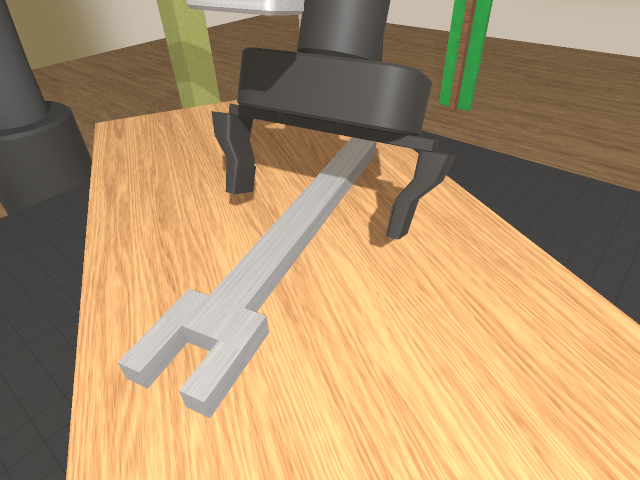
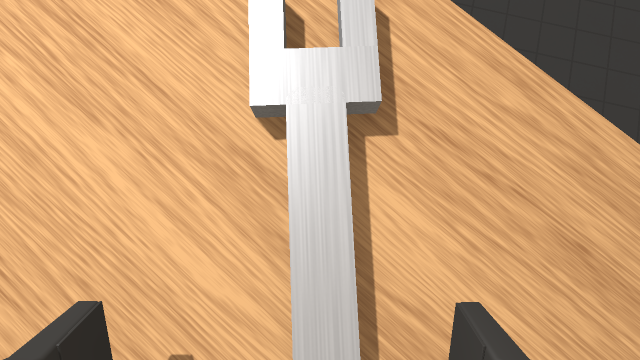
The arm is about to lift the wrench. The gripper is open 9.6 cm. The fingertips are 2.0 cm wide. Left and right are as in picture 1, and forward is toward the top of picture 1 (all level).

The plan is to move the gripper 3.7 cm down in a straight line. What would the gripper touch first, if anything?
The table
